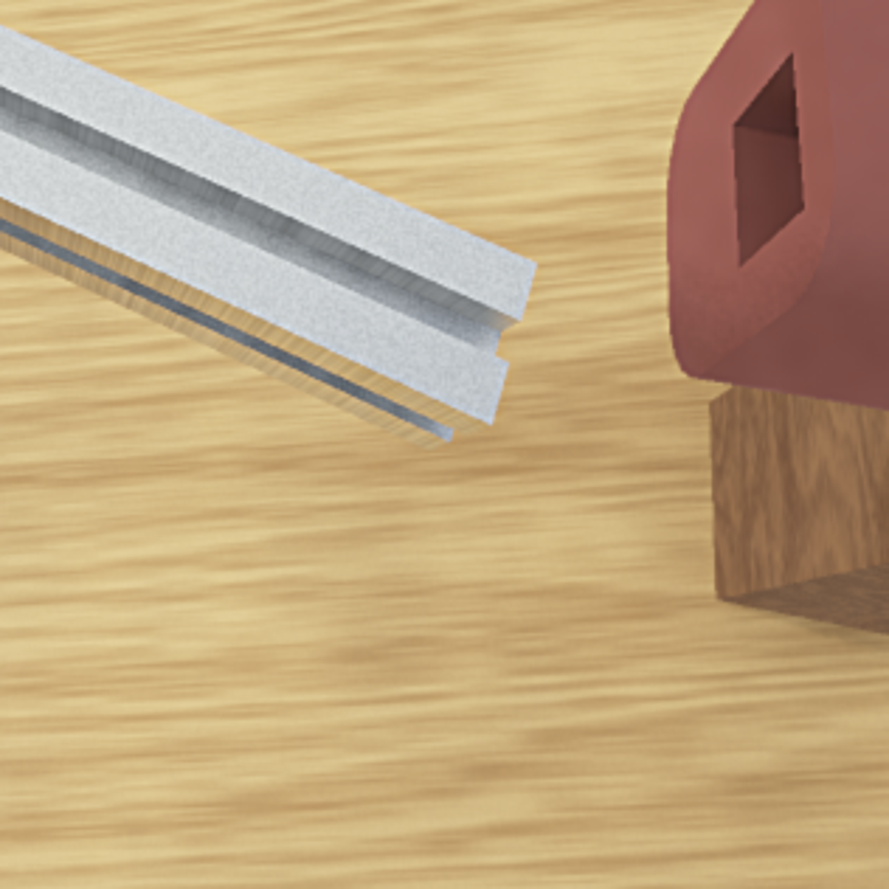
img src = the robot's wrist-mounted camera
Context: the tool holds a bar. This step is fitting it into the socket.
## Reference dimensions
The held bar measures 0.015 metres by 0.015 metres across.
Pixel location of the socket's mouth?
(765, 163)
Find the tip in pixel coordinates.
(481, 360)
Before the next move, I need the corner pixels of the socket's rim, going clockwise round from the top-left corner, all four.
(792, 51), (804, 208), (739, 268), (732, 125)
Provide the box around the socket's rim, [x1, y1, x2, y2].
[732, 51, 804, 268]
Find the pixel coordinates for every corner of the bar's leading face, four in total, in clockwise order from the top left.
(472, 307), (537, 263), (491, 425), (428, 450)
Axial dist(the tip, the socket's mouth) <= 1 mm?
no
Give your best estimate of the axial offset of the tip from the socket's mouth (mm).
24.1
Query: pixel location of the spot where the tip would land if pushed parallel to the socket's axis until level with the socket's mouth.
(775, 410)
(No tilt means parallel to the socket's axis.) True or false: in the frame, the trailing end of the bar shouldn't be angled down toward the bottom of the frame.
False
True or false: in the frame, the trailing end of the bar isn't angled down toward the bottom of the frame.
True
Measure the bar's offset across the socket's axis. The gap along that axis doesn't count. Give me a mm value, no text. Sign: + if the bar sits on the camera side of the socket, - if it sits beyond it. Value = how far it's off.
7.5
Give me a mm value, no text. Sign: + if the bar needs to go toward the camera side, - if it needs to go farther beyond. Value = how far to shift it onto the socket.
-7.5
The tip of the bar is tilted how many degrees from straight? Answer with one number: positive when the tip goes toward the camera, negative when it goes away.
-7°
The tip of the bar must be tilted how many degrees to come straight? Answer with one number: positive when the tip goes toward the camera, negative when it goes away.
+7°
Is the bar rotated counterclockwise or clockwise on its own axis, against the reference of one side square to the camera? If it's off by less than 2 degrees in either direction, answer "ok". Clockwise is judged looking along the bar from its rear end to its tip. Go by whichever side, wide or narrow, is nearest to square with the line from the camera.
counterclockwise
